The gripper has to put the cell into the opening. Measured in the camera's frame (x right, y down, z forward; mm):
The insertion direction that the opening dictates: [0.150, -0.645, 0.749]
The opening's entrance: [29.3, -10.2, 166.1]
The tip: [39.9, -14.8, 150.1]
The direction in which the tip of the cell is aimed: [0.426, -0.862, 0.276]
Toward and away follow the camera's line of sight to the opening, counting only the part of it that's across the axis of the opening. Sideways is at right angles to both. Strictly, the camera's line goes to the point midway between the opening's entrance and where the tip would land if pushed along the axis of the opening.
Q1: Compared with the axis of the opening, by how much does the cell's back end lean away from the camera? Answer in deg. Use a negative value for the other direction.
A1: 26.9
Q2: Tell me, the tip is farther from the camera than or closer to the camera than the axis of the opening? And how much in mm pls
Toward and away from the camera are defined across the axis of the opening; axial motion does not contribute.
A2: 11.9 mm closer
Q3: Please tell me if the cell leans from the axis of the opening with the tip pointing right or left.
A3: Right
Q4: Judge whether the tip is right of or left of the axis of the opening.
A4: Right
